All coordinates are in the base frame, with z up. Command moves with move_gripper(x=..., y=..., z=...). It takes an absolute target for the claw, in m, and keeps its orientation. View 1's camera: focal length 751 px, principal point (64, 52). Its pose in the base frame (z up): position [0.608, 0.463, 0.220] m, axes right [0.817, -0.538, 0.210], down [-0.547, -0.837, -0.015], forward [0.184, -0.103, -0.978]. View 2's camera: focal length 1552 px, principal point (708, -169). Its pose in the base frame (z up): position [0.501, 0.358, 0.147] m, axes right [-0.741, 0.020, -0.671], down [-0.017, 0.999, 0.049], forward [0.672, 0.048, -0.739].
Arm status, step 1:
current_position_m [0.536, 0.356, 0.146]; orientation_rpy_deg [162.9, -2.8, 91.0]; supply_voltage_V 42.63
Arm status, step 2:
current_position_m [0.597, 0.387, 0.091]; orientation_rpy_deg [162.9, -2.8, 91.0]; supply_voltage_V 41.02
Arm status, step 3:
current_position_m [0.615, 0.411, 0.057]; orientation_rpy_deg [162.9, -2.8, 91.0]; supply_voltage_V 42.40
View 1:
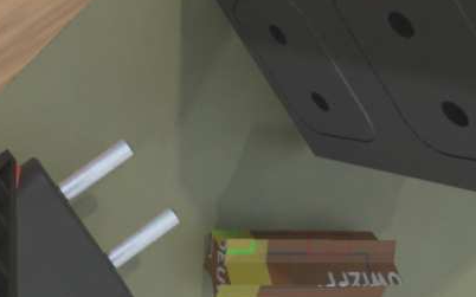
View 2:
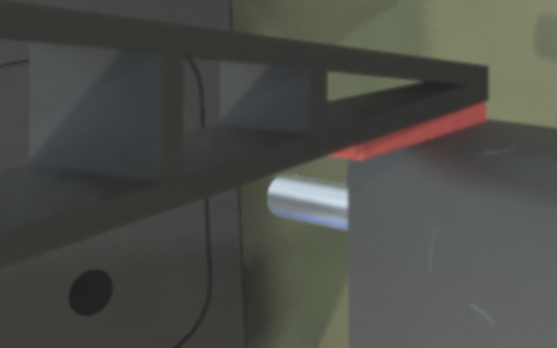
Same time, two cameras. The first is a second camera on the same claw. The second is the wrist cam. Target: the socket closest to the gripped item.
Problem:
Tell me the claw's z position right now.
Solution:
0.057

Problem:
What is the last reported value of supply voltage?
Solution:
42.40 V

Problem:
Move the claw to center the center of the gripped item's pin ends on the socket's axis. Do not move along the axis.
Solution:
move_gripper(x=0.615, y=0.411, z=0.056)

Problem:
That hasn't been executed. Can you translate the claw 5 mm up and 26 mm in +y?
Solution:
move_gripper(x=0.615, y=0.437, z=0.062)
